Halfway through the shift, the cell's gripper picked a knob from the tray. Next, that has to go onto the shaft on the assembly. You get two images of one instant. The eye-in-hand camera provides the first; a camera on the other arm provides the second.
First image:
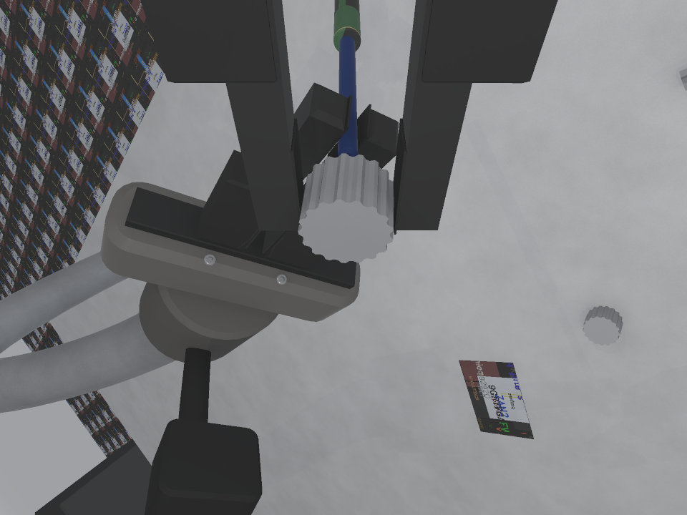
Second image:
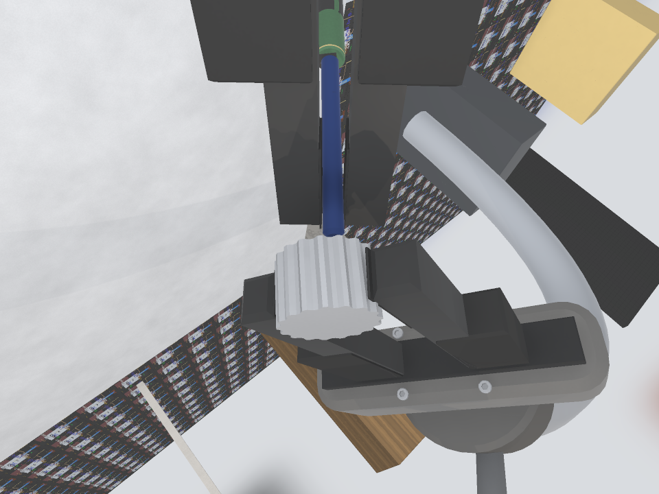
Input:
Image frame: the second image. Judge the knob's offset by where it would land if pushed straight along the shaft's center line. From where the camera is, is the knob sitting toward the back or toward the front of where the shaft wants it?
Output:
front
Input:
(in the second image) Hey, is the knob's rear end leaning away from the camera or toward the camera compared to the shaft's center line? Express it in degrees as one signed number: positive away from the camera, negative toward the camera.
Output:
-1
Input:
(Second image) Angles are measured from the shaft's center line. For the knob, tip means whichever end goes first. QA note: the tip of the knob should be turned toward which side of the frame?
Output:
Right
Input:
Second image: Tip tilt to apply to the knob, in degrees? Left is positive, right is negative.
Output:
-4°
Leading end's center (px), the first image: (349, 188)
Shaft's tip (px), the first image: (347, 157)
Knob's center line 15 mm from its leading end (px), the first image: (346, 227)
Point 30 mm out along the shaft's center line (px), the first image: (348, 236)
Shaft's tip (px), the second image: (333, 236)
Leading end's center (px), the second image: (324, 259)
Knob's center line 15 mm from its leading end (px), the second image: (329, 315)
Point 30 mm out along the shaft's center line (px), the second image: (336, 348)
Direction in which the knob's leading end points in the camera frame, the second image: [-0.08, -0.89, 0.46]
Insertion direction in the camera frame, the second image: [-0.02, -0.90, 0.44]
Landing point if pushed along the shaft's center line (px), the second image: (324, 230)
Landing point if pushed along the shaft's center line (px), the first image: (349, 169)
